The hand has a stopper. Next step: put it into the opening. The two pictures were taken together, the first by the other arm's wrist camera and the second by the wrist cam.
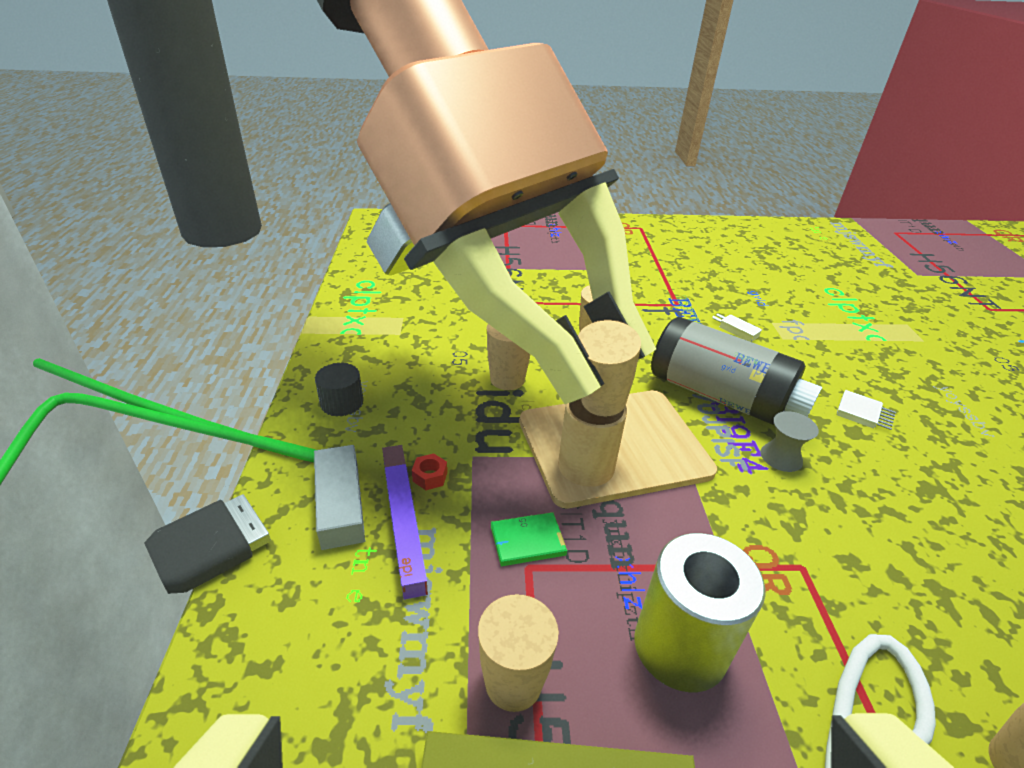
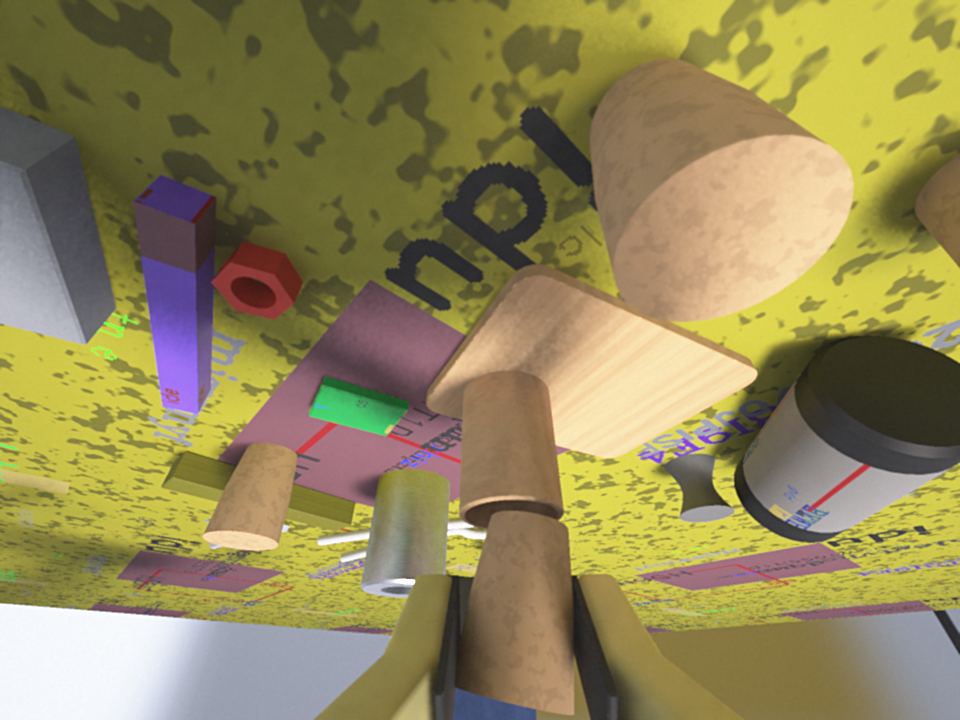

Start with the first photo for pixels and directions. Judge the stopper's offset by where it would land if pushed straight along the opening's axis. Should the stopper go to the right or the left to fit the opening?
It should go to the left.
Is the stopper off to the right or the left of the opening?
It's off to the right.
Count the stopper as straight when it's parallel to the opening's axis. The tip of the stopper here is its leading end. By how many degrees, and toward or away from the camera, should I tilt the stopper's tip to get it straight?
10 degrees, toward the camera.
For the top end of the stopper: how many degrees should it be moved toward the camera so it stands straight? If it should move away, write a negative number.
-10°
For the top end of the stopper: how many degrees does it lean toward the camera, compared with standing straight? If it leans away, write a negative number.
+10°
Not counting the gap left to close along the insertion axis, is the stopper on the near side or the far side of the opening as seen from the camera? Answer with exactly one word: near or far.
far
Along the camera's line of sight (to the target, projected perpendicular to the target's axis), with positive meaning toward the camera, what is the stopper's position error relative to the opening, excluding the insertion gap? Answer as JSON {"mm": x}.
{"mm": -4}
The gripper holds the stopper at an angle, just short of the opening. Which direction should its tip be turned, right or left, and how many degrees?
Left, 4 degrees
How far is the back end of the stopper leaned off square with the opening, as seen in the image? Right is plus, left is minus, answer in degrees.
-4°
